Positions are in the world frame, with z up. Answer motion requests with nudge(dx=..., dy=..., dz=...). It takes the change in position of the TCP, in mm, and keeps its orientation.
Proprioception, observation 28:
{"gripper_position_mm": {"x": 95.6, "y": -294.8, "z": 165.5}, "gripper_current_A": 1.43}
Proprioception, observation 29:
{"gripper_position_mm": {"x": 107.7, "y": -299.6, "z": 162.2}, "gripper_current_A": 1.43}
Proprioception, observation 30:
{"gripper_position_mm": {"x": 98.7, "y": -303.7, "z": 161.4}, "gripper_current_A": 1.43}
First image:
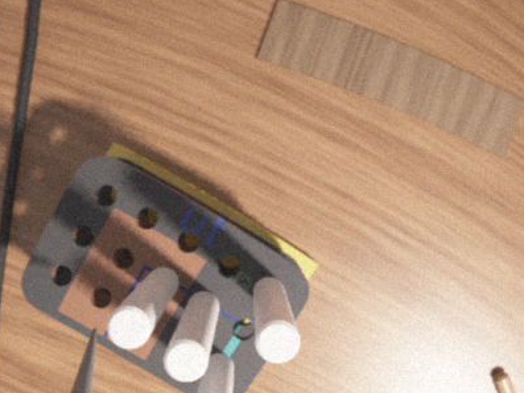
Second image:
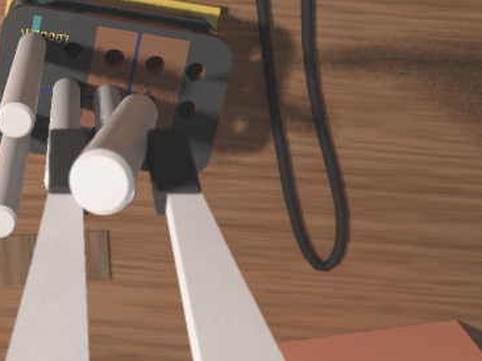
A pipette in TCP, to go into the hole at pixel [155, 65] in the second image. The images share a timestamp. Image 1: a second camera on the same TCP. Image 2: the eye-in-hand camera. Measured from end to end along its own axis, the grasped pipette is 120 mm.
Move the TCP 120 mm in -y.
nudge(dx=0.0, dy=-120.0, dz=0.0)
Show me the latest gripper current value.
1.43 A
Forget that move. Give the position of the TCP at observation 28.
{"x": 95.6, "y": -294.8, "z": 165.5}
